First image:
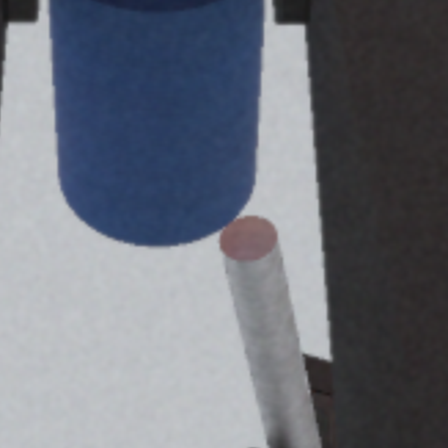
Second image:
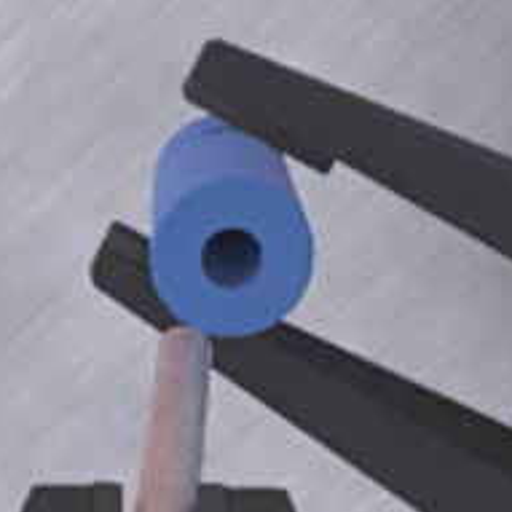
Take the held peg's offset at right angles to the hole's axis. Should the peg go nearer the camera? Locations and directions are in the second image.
Yes

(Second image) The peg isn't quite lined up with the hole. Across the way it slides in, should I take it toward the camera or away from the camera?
toward

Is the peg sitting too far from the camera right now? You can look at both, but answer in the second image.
Yes

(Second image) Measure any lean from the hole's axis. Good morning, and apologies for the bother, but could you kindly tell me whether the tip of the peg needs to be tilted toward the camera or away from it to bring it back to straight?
Away

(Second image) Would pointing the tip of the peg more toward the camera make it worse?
Yes

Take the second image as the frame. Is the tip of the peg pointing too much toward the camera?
Yes

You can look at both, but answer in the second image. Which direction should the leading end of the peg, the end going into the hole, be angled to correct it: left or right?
left

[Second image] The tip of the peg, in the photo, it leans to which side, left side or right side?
right

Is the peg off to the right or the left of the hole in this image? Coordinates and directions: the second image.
The left

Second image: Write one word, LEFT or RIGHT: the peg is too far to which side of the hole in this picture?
LEFT

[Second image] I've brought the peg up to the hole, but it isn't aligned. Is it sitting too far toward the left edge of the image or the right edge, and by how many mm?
The left edge, 5.2 mm
